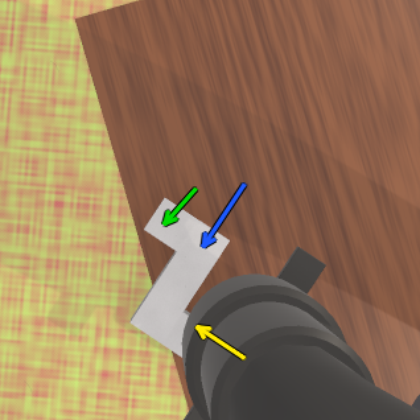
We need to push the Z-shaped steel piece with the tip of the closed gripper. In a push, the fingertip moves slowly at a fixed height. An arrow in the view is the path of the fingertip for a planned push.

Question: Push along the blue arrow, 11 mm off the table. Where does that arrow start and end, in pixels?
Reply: From [243, 185] to [203, 245]

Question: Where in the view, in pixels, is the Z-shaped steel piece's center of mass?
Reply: [179, 280]

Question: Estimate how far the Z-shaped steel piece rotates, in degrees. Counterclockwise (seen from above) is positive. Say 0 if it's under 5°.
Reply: 0
